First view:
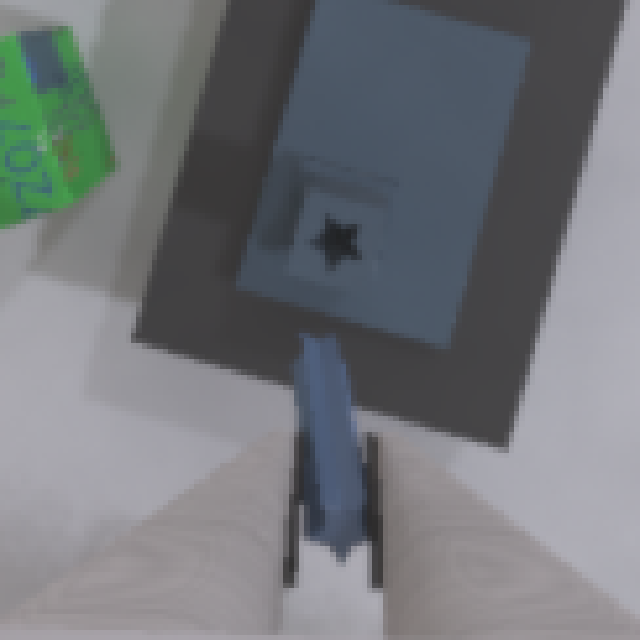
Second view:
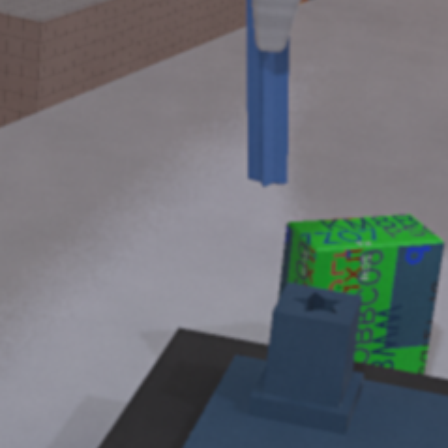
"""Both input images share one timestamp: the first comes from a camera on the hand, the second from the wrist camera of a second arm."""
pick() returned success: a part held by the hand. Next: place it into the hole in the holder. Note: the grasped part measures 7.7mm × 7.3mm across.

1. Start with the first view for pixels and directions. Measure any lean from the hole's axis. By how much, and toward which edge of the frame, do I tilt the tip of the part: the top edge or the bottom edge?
6° toward the bottom edge

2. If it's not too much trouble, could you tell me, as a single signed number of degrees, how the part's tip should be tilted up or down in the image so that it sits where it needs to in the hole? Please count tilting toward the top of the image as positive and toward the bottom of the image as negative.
-6°

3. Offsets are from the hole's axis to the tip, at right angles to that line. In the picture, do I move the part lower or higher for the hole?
Move it higher in the picture.

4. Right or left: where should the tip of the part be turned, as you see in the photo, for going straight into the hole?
right

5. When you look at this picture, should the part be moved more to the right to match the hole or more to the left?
right

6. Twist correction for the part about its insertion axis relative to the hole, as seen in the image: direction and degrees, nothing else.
clockwise 15°

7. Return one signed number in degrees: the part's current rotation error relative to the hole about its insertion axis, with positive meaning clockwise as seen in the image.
-15
